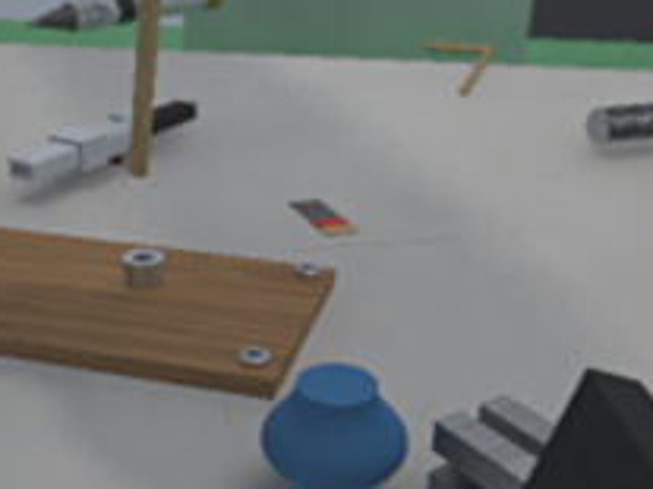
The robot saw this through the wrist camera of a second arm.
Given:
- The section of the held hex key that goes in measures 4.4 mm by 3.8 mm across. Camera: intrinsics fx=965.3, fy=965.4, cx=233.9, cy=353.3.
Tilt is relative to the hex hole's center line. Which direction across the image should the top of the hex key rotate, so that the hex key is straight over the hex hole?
Left

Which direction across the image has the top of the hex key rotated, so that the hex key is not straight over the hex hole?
Right

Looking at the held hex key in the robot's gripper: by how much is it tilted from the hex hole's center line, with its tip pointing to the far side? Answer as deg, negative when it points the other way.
4

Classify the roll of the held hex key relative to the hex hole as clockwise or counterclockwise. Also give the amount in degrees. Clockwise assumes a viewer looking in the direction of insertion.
Hard to tell from this view: somewhere between 48° clockwise and 23° counterclockwise. A closer look or another angle would help.

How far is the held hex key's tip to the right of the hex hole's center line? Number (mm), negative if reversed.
0
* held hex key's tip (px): (137, 174)
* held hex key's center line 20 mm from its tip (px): (144, 81)
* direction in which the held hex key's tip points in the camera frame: [-0.12, 0.84, 0.52]
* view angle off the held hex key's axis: 68°
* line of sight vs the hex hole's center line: 67°
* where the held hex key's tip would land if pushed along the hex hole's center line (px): (141, 259)
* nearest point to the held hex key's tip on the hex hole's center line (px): (139, 172)
